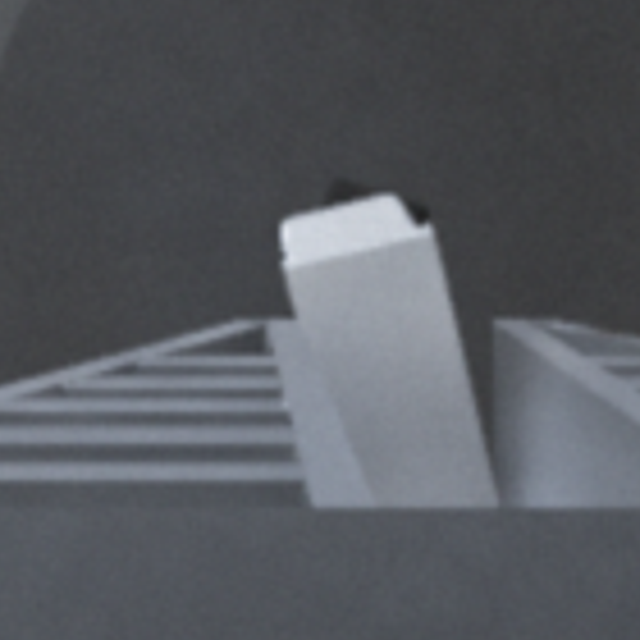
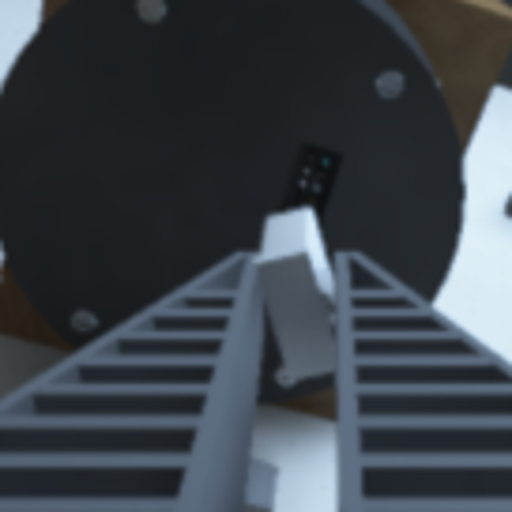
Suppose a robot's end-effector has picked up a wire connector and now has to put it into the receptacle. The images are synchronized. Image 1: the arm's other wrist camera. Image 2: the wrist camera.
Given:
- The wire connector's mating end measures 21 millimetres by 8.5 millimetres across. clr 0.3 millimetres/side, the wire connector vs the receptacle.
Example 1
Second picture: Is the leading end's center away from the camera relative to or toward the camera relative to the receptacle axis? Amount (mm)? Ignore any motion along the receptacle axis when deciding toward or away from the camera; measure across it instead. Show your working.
The second picture: leading end at (302, 264), receptacle at (307, 195)
The first picture: leading end at (373, 351), receptacle at (344, 311)
Let g be the gap along the axis, d the offset away from the second picture's camera, and s the offset to the right in the second picture
s ≈ 0.1 mm
In the second picture it looks 12.5 mm out along the axis: 0.37 g + 0.93 d = 12.5
In the first picture it looks 3.2 mm out along the axis: 0.23 g - 0.9 d - 0.36 s = 3.2
Solving: g = 26.1 mm, d = 3.1 mm
Final answer: away, 3.1 mm
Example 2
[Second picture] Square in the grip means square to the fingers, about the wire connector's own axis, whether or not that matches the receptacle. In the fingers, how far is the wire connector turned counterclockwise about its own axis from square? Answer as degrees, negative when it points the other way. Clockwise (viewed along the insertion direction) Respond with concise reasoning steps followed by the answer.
Across its leading end, its midline runs from (280, 269) to (325, 259)
Square in the fingers, that would run from (279, 264) to (326, 264)
So it's rolled about 14° counterclockwise
Final answer: +14
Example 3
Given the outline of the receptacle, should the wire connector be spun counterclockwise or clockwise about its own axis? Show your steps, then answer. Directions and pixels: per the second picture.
Across its leading end, its midline runs from (280, 269) to (325, 259)
Matched to the receptacle, that would run from (280, 257) to (325, 270)
So it's rolled about 31° counterclockwise
Final answer: clockwise
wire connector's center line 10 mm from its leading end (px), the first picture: (387, 389)
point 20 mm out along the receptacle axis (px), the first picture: (363, 372)
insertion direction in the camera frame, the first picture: [0.00, 0.00, 1.00]
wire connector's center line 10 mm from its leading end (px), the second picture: (301, 289)
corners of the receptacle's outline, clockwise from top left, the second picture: (301, 141), (344, 154), (312, 246), (271, 234)
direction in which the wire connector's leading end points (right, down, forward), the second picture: [0.00, -0.46, 0.89]
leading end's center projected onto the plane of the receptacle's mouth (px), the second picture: (306, 209)
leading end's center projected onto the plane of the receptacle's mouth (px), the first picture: (346, 275)
